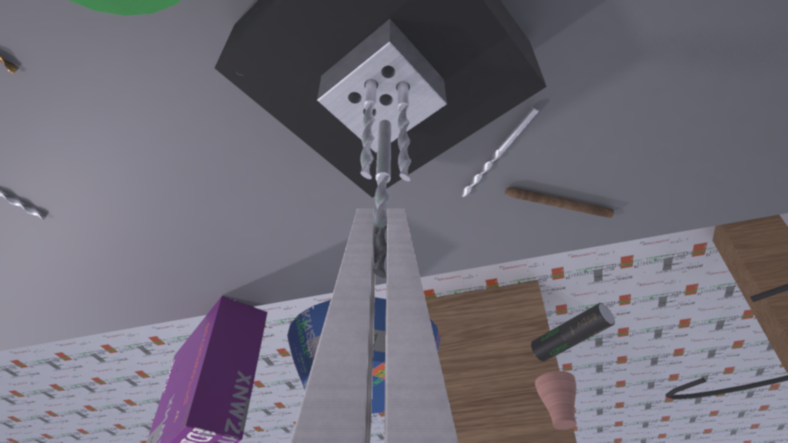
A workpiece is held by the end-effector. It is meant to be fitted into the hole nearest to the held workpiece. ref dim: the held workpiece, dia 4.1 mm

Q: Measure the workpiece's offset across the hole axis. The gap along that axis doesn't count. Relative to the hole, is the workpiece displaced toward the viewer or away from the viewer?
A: Away from the viewer
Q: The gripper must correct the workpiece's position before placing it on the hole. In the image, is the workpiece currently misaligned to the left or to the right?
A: To the left
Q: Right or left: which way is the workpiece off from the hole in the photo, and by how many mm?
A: Left, 1 mm
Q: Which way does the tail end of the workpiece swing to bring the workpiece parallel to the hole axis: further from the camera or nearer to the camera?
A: Further
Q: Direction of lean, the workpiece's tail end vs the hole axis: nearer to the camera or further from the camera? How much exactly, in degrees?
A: Nearer, 6 degrees
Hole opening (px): (388, 71)
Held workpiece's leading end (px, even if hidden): (385, 124)
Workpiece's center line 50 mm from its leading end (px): (381, 224)
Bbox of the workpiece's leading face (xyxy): [380, 120, 390, 129]
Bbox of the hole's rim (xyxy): [381, 65, 395, 78]
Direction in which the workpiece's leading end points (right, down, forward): [0.00, -0.65, 0.76]
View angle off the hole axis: 30 degrees
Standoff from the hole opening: 29 mm
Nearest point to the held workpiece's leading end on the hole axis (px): (387, 118)
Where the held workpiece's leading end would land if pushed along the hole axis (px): (385, 78)
